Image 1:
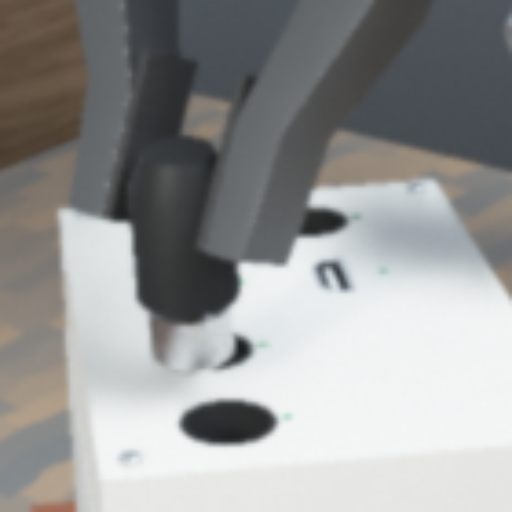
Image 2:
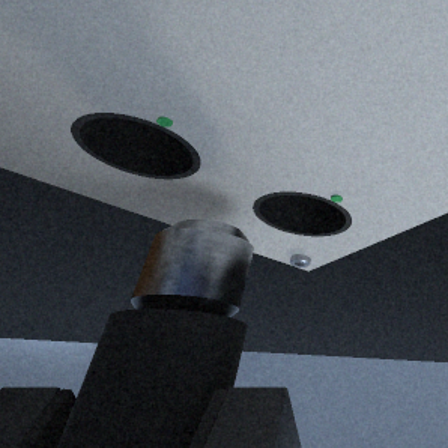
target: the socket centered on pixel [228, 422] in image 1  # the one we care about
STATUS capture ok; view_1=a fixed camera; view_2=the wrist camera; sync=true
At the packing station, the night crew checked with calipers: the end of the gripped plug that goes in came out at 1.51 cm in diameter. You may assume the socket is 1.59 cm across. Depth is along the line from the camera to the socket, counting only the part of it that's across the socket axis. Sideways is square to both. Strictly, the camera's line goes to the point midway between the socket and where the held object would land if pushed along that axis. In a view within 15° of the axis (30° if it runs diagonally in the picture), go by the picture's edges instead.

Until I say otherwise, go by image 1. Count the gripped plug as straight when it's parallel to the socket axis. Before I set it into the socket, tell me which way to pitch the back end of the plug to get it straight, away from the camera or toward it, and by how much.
Away from the camera by 5.2°
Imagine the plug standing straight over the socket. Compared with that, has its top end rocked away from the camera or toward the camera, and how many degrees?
Toward the camera, 5.2 degrees.
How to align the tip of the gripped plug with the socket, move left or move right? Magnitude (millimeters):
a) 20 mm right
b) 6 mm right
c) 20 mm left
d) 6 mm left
b
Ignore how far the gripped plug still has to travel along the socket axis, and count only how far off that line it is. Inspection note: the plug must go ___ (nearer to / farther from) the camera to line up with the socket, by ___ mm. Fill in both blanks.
Nearer to, 13 mm
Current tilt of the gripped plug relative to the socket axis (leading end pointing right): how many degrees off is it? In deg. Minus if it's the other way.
1.4
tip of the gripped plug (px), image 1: (192,359)
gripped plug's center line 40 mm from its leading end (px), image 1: (179,161)
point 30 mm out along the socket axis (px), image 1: (224,268)
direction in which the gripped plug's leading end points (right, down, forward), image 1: [0.08, 0.84, 0.54]
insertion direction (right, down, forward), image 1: [0.05, 0.88, 0.46]
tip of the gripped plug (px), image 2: (209,230)
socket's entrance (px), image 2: (303,215)
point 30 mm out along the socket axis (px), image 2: (252,408)
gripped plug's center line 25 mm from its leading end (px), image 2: (154,410)
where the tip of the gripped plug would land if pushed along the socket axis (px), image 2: (223,196)
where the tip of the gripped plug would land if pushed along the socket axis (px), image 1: (193,390)
